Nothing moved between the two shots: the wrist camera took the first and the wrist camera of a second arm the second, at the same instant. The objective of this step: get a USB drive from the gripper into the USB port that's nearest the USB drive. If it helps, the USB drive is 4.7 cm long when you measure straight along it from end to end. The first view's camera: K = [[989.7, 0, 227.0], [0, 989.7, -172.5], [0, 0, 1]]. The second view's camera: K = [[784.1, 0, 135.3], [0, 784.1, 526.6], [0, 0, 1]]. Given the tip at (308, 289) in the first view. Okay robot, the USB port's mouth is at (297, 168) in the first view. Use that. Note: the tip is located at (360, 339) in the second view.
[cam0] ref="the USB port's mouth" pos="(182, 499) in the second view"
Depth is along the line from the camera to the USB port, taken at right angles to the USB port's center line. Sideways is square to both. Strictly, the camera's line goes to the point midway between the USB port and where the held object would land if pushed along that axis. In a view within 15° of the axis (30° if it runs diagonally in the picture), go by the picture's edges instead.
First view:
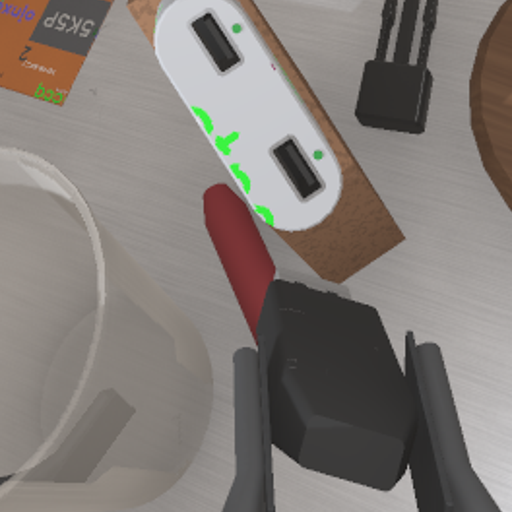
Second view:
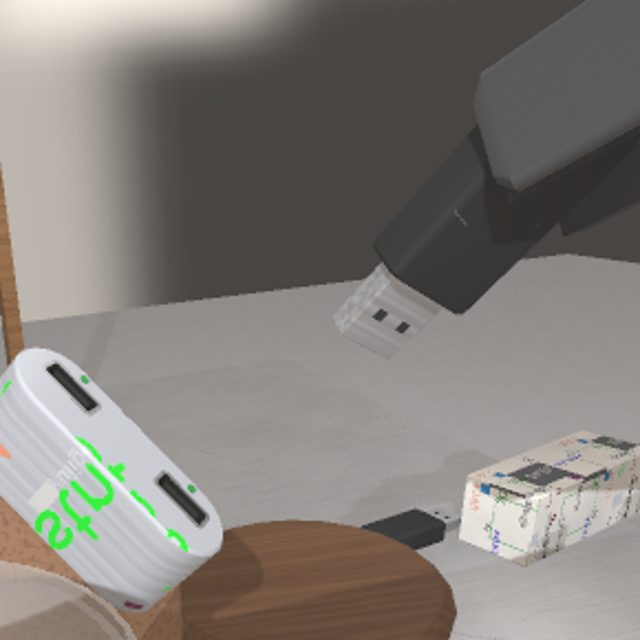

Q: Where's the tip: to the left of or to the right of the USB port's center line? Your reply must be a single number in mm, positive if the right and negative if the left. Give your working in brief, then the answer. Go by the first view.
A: Tip at (308, 289), USB port at (297, 168)
Gap along the axis ≈ 49.1 mm
Pushed straight in, it lands at (276, 185)
Its miss has a component of 25.1 px to the left
Scale that way ≈ 4.74 px/mm
Offset = 25.1 / 4.74 = 5.3 mm
=> -5.3

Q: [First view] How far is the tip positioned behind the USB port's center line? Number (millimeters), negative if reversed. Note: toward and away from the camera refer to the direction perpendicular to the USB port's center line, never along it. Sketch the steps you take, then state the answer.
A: The first view: tip at (308, 289), USB port at (297, 168)
The second view: tip at (360, 339), USB port at (182, 499)
Let g be the gap along the axis, d the offset away from the first view's camera, and s the offset to the right in the first view
s ≈ -5.3 mm
In the first view it looks 17.8 mm out along the axis: 0.33 g + 0.94 d + 0.03 s = 17.8
In the second view it looks 38.6 mm out along the axis: 0.85 g - 0.1 d + 0.53 s = 38.6
Solving: g = 48.9 mm, d = 1.9 mm
=> 1.9

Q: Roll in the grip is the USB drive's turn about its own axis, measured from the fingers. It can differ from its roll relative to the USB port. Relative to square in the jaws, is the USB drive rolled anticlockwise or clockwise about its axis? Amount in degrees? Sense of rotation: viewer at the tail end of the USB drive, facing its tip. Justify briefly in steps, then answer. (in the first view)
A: Across its tip, its midline runs from (273, 279) to (344, 299)
Square in the fingers, that would run from (271, 290) to (345, 288)
So it's rolled about 18° clockwise
=> clockwise, 18°

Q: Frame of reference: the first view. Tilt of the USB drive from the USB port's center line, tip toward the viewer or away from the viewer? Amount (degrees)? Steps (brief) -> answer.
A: If it were straight, the USB drive would be seen about 25° from end-on
It's seen about 22° from end-on
Its tail end leans 25 - 22 = 3° toward the viewer, so its tip points away from the viewer
=> away, 3°

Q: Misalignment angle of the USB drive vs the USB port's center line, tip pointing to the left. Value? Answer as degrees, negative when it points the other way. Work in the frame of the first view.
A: -1

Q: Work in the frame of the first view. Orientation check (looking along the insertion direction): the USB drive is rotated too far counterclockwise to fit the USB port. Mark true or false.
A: True

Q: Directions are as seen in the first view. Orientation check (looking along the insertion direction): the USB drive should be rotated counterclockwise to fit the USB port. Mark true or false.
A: False
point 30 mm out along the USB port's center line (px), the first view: (318, 222)
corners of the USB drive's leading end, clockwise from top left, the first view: (277, 265), (348, 286), (340, 313), (269, 292)
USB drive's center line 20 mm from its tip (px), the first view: (323, 345)
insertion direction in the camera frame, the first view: [-0.06, 0.02, 1.00]
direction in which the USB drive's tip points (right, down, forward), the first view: [-0.02, 0.07, 1.00]
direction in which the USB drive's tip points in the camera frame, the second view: [-0.54, 0.60, 0.59]
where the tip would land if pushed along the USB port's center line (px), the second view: (173, 512)

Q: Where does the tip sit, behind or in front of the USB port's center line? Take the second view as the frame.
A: in front
